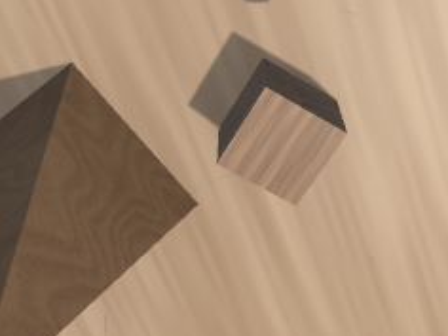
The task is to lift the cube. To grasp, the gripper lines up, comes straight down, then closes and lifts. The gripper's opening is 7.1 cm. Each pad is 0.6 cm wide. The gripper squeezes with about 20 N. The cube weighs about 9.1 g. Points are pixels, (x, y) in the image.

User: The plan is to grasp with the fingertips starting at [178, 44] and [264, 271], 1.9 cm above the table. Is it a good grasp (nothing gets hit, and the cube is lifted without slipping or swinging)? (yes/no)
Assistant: no
